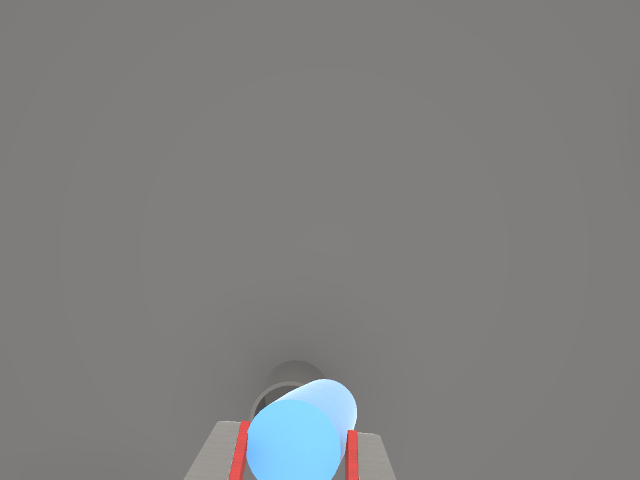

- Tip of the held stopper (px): (325, 411)
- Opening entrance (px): (290, 422)
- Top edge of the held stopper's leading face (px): (325, 379)
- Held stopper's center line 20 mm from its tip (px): (311, 426)
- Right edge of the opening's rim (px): (326, 421)
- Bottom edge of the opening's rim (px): (289, 458)
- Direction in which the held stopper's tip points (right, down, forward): [0.18, 0.02, 0.98]
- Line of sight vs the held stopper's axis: 16°

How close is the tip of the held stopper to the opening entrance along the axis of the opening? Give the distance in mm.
Unclear when looking along the axis: roughly 0 to 25 mm. A side view would settle it.
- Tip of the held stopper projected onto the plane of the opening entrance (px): (325, 405)

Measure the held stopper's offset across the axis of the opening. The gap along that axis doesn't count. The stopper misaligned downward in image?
No

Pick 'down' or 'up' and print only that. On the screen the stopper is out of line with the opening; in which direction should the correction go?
down

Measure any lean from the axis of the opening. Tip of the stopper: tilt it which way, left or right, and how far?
11° to the left

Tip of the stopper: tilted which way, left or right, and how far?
11° to the right
